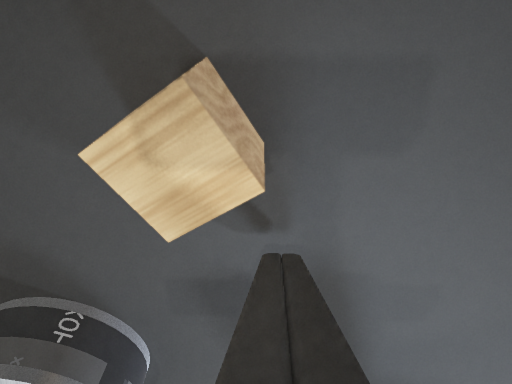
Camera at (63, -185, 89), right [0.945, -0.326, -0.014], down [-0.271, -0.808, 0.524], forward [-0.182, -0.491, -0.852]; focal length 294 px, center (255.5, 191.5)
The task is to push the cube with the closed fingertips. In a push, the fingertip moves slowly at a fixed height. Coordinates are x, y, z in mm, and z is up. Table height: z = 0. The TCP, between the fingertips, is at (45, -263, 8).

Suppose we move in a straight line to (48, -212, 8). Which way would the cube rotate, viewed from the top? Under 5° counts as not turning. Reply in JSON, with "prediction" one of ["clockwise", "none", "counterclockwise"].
{"prediction": "counterclockwise"}

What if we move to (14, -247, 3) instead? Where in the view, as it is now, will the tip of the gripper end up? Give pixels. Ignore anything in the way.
(190, 239)
